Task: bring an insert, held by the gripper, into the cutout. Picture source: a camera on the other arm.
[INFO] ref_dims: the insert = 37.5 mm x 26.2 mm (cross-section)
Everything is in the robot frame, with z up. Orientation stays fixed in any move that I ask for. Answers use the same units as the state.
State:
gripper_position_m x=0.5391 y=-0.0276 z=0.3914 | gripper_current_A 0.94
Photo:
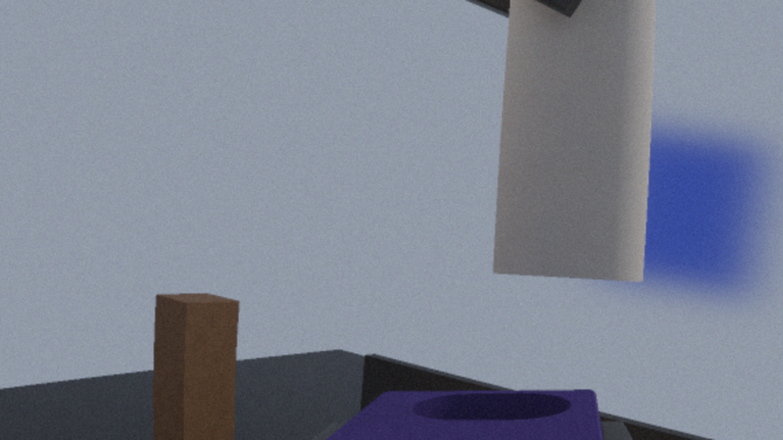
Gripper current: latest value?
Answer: 0.94 A
